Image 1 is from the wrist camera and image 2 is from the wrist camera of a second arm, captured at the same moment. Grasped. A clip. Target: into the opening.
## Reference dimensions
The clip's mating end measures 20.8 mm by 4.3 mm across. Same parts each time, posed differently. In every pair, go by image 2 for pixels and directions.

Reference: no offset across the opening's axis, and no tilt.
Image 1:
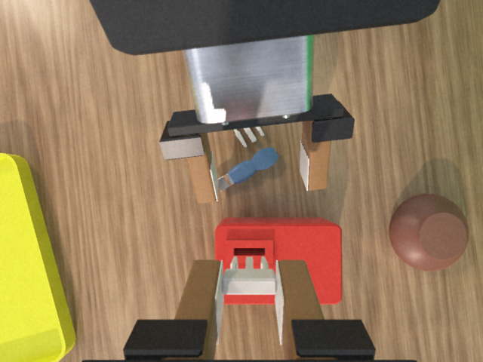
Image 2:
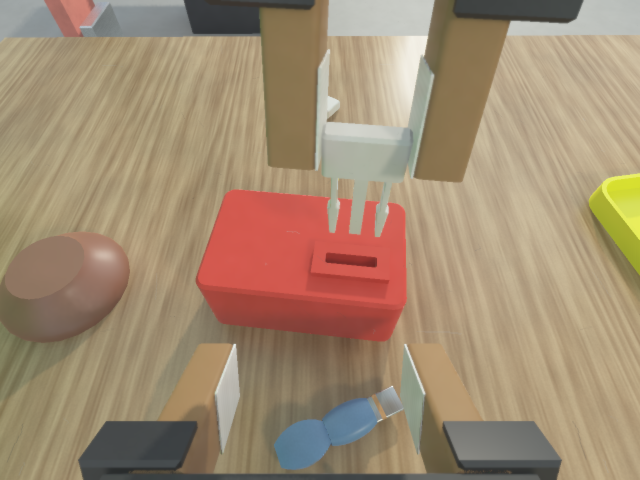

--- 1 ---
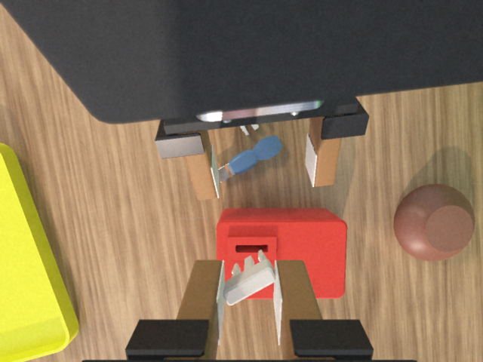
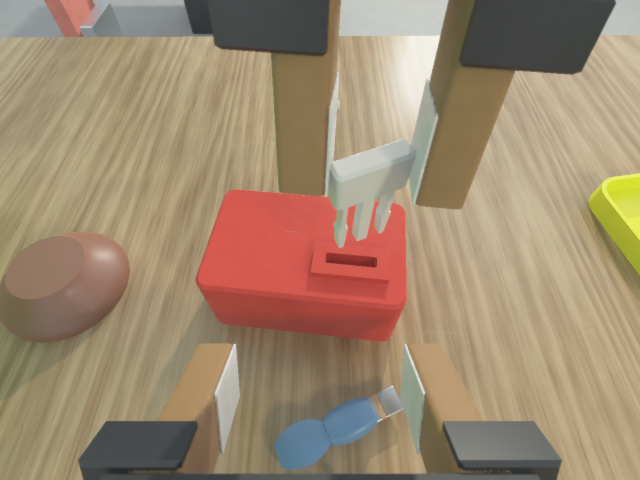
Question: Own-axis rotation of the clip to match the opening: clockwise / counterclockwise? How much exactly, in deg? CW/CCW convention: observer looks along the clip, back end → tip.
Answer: 29 degrees clockwise
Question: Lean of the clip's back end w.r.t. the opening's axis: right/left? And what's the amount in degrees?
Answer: 1 degree right
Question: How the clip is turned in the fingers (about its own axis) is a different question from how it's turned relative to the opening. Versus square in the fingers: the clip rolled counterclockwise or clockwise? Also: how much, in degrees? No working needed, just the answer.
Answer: 29 degrees counterclockwise
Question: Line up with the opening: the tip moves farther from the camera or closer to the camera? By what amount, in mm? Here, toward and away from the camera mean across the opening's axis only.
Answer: 1.4 mm closer
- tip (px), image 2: (359,235)
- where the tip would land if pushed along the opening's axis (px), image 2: (355,257)
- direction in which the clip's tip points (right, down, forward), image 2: [0.00, 0.46, 0.89]
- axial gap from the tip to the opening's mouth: 16.1 mm

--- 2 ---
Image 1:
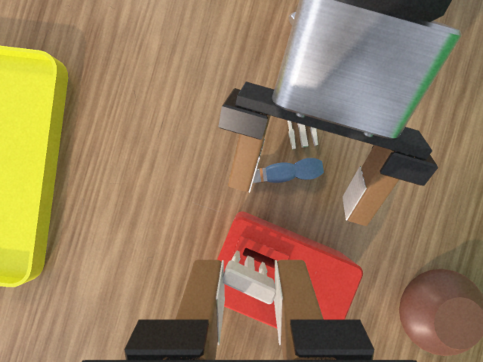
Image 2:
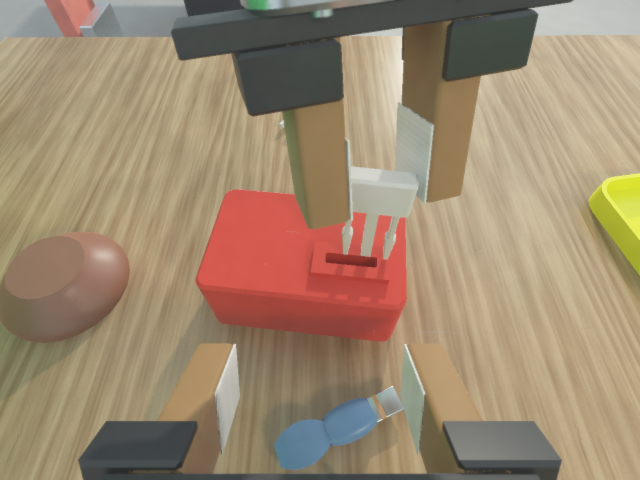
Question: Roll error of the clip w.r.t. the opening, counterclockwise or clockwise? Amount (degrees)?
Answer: 2 degrees clockwise
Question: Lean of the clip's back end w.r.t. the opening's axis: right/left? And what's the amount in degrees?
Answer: 0 degrees
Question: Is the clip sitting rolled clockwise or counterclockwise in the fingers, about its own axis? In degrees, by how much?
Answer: 24 degrees clockwise
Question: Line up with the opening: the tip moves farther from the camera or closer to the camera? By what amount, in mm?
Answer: 3.6 mm closer
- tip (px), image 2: (365,252)
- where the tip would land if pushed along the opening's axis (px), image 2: (365,254)
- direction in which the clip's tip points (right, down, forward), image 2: [0.00, 0.57, 0.82]
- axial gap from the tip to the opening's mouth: 1.7 mm

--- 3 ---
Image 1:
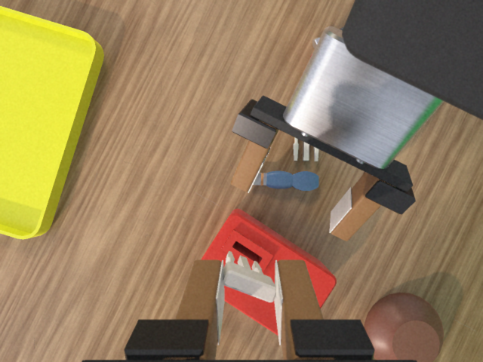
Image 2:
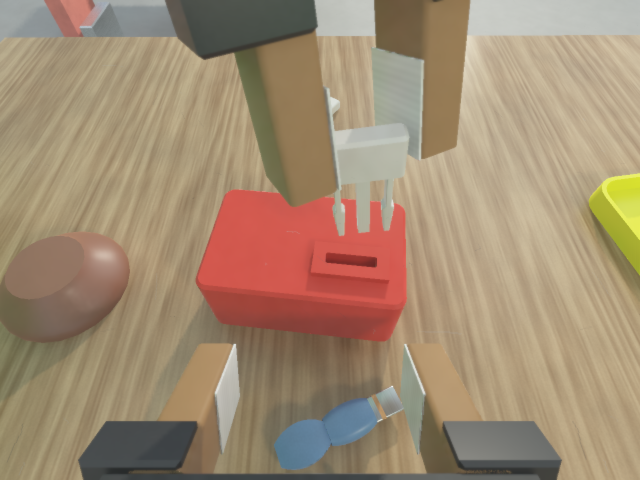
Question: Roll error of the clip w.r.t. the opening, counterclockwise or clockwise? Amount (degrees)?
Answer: 10 degrees counterclockwise
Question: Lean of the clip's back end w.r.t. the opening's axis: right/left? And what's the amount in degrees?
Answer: 5 degrees left
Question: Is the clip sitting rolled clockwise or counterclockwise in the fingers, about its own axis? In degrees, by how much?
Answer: 23 degrees clockwise
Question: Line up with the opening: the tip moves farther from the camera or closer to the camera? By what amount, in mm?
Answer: 1.2 mm closer
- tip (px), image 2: (363,228)
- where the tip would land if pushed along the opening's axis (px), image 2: (358,258)
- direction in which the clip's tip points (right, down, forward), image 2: [0.11, 0.53, 0.84]
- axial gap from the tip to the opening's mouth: 21.4 mm
